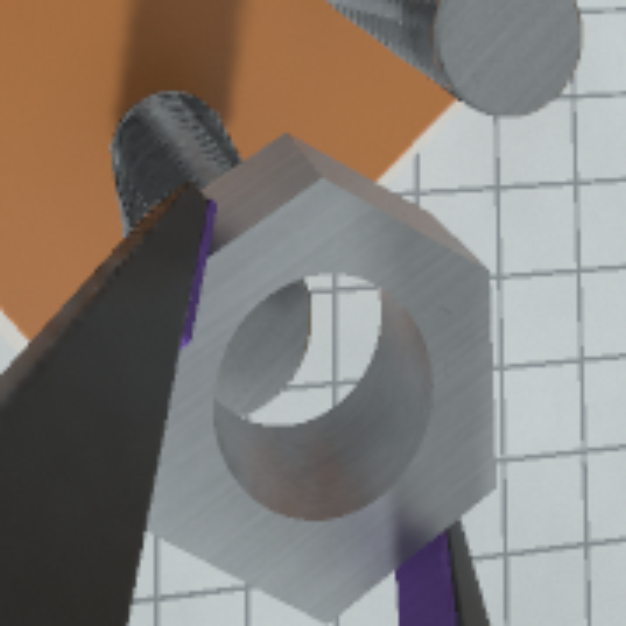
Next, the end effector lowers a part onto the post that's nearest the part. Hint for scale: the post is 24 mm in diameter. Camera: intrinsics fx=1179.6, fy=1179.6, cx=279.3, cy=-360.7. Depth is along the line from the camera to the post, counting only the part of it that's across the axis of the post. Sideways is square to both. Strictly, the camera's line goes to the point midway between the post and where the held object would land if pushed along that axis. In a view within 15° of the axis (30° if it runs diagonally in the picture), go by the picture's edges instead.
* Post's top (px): [229, 328]
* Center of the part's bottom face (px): [286, 318]
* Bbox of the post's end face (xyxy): [148, 244, 307, 415]
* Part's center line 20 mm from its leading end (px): [324, 393]
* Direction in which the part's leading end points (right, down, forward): [-0.20, 0.15, 0.97]
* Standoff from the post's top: 14 mm
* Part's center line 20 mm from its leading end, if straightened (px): [322, 398]
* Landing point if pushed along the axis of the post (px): [266, 274]
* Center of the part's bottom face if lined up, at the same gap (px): [246, 378]

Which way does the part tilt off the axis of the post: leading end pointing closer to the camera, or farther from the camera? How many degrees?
Farther, 1 degree

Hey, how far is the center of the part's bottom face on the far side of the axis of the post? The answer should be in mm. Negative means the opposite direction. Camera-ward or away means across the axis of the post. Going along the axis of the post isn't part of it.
-4

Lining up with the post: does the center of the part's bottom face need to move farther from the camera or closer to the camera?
Farther

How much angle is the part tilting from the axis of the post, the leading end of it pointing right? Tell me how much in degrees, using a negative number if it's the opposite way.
-1
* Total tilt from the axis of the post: 1 degree
